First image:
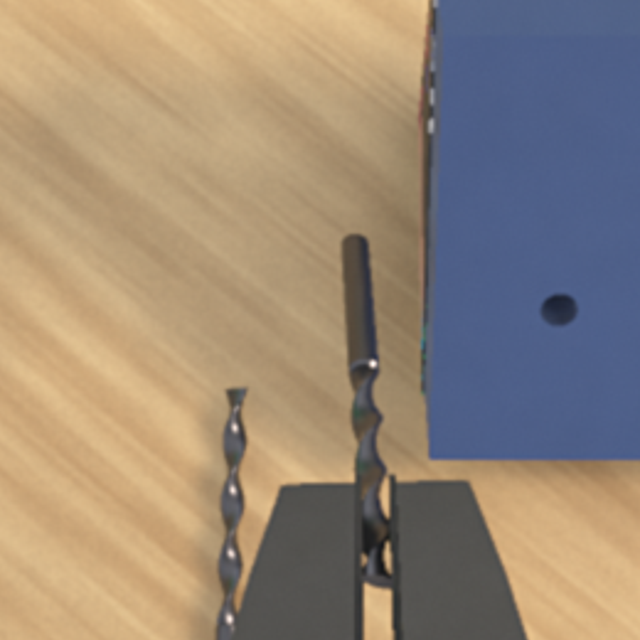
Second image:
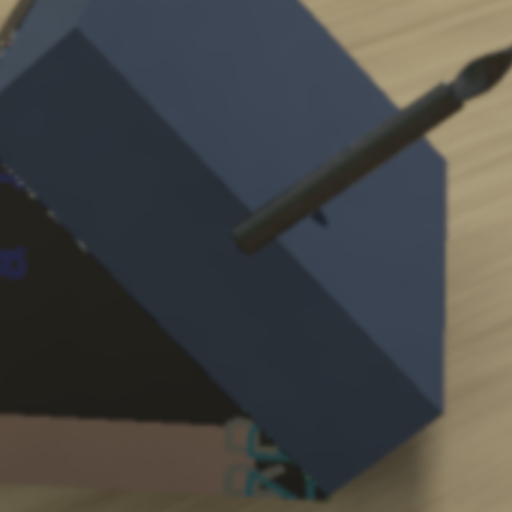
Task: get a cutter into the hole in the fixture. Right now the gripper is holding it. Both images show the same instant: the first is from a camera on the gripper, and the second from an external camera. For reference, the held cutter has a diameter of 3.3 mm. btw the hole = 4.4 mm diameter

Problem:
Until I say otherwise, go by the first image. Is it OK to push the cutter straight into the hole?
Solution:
Not yet. Tilt the cutter's tail end 4° closer to the camera, pivoting on its leading end. Shift the cutter 23 mm right and 12 mm farther from the camera. Then guide it straight in.

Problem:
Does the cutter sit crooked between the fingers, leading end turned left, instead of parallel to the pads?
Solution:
Yes

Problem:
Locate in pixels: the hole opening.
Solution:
[559, 310]

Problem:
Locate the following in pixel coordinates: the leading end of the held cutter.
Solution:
[354, 244]

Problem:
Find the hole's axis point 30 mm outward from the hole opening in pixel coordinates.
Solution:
[590, 456]

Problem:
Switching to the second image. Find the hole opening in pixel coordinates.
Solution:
[314, 210]

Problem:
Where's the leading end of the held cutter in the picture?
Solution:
[239, 242]

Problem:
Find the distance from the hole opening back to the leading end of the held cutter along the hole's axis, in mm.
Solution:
0

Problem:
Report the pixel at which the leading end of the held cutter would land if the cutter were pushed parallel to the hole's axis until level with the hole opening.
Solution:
[237, 244]

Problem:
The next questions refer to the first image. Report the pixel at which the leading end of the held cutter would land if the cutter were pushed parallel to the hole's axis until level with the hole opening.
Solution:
[354, 243]

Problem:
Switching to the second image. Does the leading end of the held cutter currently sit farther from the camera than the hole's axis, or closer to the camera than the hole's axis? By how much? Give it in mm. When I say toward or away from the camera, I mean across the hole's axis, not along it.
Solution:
26 mm closer

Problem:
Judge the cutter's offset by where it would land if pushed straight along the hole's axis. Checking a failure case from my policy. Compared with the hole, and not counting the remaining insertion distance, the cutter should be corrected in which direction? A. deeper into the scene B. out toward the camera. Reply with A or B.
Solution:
A
